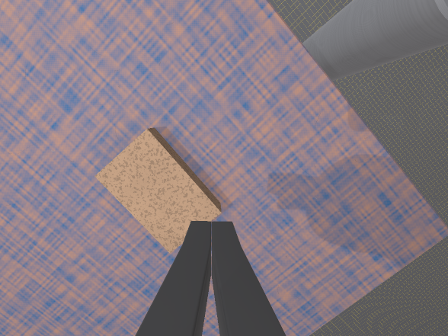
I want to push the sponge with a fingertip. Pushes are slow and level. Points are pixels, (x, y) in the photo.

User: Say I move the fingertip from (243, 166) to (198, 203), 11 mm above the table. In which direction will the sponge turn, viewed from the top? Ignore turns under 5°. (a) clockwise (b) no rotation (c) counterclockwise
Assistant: a

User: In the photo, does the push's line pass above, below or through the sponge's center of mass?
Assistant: Below it
